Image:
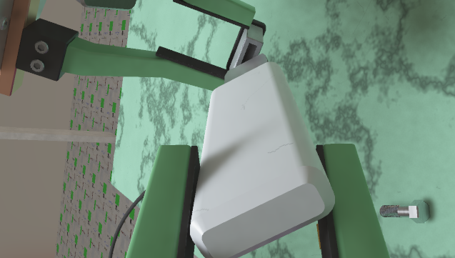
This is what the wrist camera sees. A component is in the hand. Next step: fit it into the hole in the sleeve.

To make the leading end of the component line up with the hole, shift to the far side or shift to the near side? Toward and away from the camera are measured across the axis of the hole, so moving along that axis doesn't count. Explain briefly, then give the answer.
Tip at [245, 63], hole at [244, 65]
Gap along the axis ≈ 2.5 mm
Pushed straight in, it lands at [245, 61]
Its miss has a component of 4.4 px to the near side
Scale that way ≈ 2.46 px/mm
Offset = 4.4 / 2.46 = 1.8 mm
Answer: Far side
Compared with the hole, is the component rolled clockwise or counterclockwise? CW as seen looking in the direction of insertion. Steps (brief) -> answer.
Across its tip, its midline runs from [228, 72] to [262, 54]
Matched to the hole, that would run from [238, 80] to [252, 45]
So it's rolled about 41° clockwise
Answer: Clockwise
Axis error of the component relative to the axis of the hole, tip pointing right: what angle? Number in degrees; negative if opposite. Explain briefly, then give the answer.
Tip at [245, 63]
50 mm back along its center line: [249, 101]
If it were straight, that would be at [242, 117]
The difference has a component of 6.3 px right
At about 3.51 px/mm, that's 6.3 / 3.51 = 1.8 mm
Its rear end leans asin(1.8 / 50) = 2° that way, so its tip points left
Answer: -2
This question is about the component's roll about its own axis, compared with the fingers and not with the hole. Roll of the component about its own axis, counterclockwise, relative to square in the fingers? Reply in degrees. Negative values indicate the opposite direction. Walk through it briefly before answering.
Across its tip, its midline runs from [228, 72] to [262, 54]
Square in the fingers, that would run from [226, 63] to [265, 62]
So it's rolled about 27° counterclockwise
Answer: 27
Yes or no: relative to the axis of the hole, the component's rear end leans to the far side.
No
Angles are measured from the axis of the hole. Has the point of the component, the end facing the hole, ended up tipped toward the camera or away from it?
Away from it
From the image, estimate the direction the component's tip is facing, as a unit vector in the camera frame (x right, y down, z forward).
[-0.05, -0.30, 0.95]
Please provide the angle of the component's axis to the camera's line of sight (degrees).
13°
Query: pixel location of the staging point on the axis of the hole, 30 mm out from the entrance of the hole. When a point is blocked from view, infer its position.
[242, 94]
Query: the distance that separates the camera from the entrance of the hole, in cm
18.8 cm
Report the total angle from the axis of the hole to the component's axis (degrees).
6°
